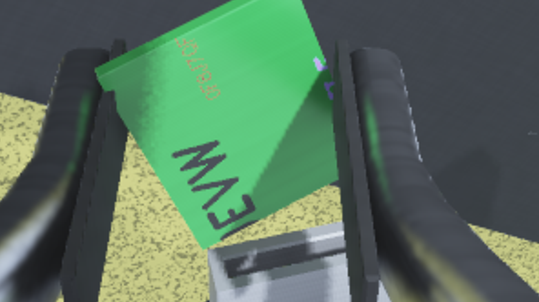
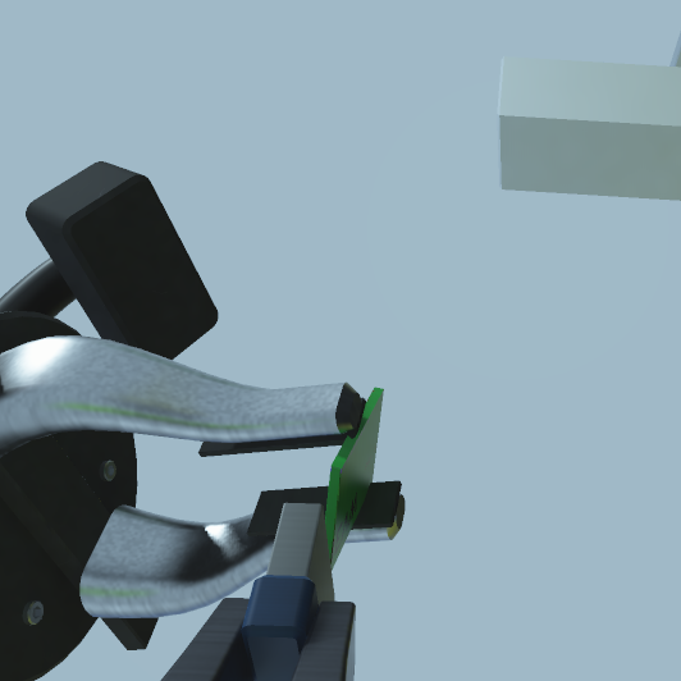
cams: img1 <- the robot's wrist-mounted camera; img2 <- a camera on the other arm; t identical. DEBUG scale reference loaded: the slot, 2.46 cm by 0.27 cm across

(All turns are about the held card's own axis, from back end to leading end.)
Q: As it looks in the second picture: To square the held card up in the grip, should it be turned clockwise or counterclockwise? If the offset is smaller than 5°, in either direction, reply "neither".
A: counterclockwise
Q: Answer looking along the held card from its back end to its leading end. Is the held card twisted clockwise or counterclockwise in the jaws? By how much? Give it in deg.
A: counterclockwise, 19°
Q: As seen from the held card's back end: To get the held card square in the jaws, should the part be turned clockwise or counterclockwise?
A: clockwise
